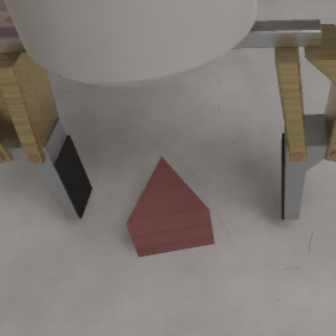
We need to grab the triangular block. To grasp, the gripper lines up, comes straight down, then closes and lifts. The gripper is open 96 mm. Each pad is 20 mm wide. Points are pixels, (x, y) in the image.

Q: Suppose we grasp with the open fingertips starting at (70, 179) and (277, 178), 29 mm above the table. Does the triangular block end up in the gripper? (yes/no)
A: no
